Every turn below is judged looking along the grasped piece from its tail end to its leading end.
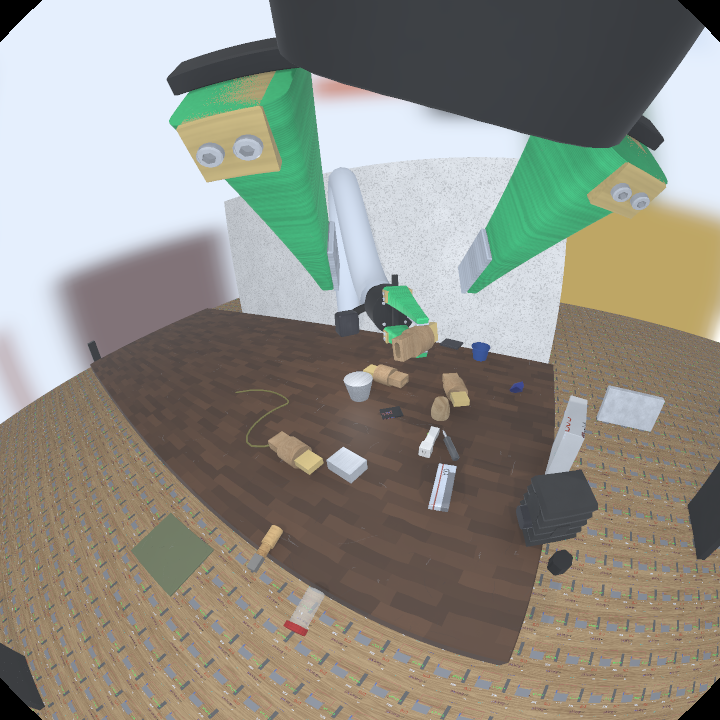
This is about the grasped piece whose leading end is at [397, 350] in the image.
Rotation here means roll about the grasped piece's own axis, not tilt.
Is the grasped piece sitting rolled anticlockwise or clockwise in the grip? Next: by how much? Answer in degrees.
9° clockwise

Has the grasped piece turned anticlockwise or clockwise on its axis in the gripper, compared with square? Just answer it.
Clockwise
